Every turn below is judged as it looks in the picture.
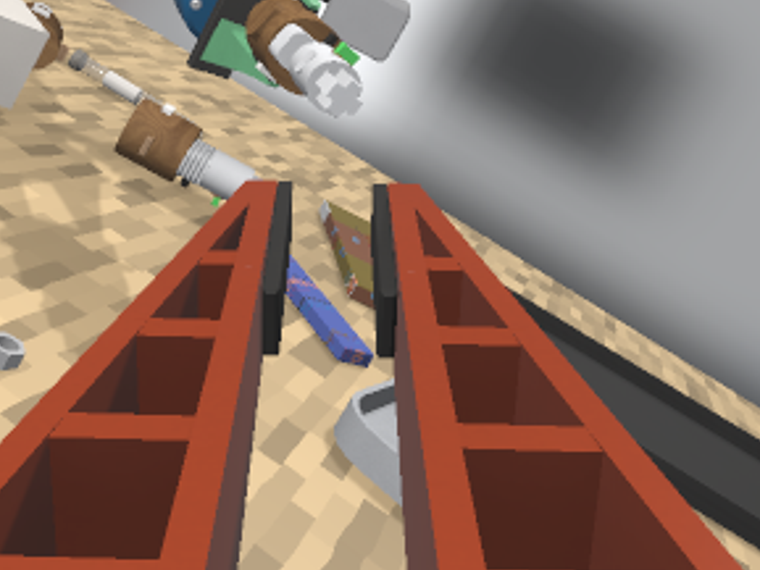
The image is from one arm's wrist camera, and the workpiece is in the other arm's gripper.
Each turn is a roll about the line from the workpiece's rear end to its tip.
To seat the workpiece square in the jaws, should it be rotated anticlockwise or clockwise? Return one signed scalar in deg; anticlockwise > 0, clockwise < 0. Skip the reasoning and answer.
+17
